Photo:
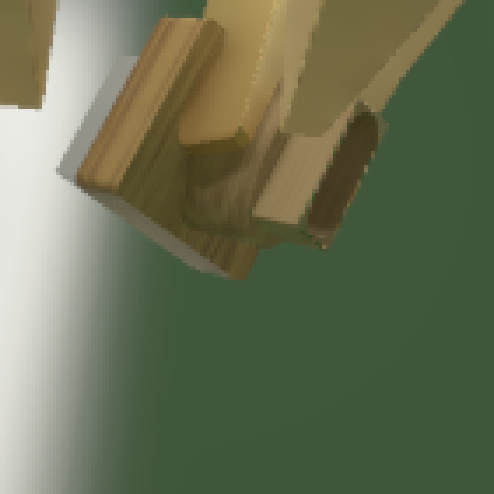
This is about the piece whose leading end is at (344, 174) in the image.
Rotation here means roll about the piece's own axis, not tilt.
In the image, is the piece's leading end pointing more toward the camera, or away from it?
toward

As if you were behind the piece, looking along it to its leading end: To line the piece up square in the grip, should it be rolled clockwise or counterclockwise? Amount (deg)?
12 degrees counterclockwise

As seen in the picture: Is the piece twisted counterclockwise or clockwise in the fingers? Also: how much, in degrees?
12 degrees counterclockwise

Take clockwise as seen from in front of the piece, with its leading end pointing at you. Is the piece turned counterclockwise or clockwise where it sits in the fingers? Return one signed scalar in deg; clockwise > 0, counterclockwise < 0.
-12
